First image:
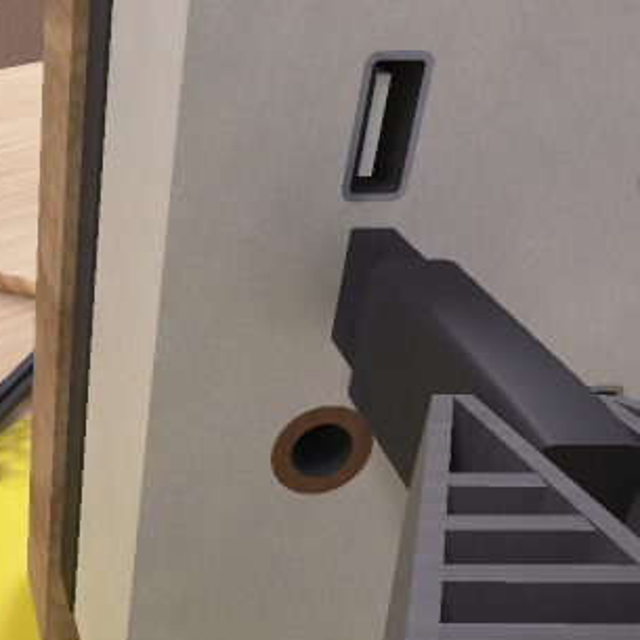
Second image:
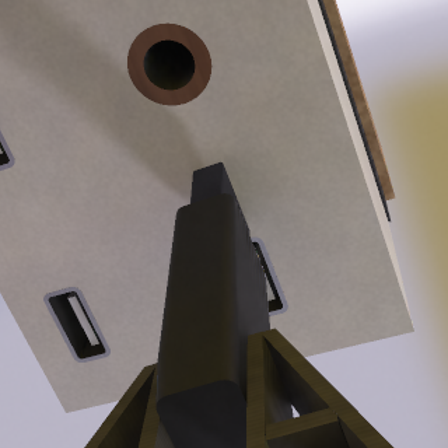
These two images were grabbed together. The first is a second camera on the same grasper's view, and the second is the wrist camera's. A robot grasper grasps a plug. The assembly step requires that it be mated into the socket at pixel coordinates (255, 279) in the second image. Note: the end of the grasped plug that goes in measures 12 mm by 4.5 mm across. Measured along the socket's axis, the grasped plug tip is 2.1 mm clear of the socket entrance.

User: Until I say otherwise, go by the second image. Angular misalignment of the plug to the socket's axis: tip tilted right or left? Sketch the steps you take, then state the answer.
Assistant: Tip at (221,201)
30 mm back along its center line: (220,331)
If it were straight, that would be at (196,331)
The difference has a component of 24.6 px right
At about 9.42 px/mm, that's 24.6 / 9.42 = 2.6 mm
Its back end leans asin(2.6 / 30) = 5° that way, so its tip points left
Final answer: left

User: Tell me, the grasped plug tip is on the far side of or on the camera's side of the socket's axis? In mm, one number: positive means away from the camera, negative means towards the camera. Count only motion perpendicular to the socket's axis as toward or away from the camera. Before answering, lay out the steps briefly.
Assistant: The second image: tip at (221,201), socket at (255,279)
The first image: tip at (361,285), socket at (386,128)
Let g be the gap along the axis, d the offset away from the second image's camera, and s the offset to the right in the second image
s ≈ -6.5 mm
In the second image it looks -10.5 mm out along the axis: 0.55 g + 0.83 d + 0.04 s = -10.5
In the first image it looks 13.0 mm across the axis (down is positive): -1.0 d + 0.08 s = 13.0
Solving: g = 1.8 mm, d = -13.5 mm
Final answer: -13.5

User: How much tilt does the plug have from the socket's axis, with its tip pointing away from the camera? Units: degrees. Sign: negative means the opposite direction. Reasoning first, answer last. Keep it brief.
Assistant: Tip at (221,201)
30 mm back along its center line: (220,331)
If it were straight, that would be at (196,331)
The difference has a component of 2.5 px towards the camera
At about 7.72 px/mm, that's 2.5 / 7.72 = 0.3 mm
Its back end leans asin(0.3 / 30) = 1° that way, so its tip points away from the camera
Final answer: 1

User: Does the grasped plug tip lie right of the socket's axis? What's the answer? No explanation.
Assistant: no
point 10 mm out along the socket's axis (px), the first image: (430,159)
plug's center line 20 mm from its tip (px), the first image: (429,368)
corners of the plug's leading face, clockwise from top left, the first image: (350,227), (396,227), (372,339), (329,339)
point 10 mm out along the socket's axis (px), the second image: (251,318)
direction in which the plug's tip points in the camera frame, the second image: [0.00, -0.38, 0.92]
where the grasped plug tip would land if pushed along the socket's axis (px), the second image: (223,194)
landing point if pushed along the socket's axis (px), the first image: (354,277)
